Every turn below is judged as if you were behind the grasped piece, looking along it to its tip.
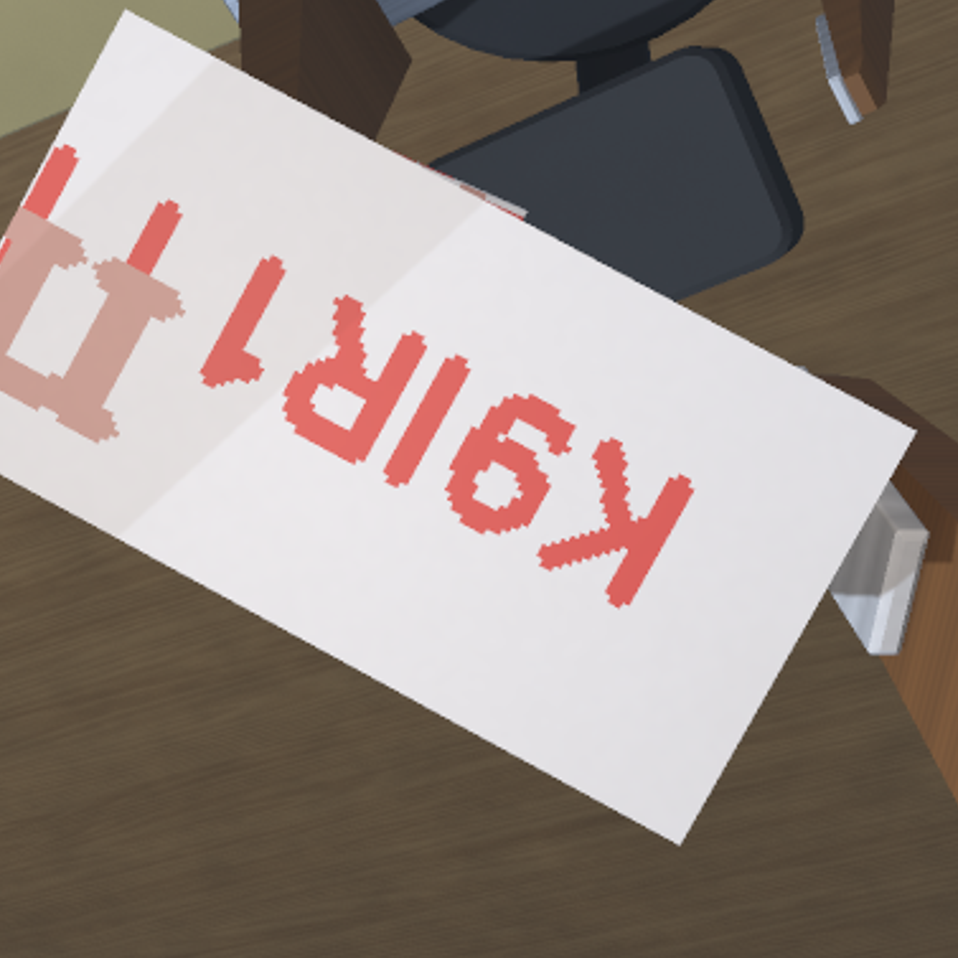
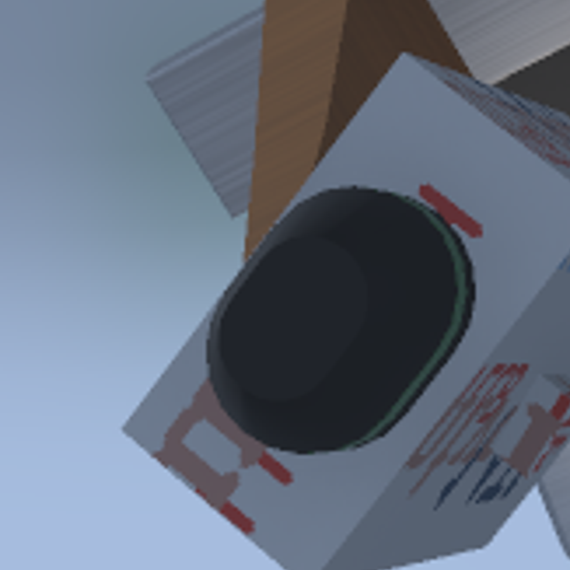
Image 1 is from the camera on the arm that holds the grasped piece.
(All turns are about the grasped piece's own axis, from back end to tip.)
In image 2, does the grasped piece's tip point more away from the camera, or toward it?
toward
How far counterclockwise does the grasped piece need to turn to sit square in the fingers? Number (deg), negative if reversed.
27
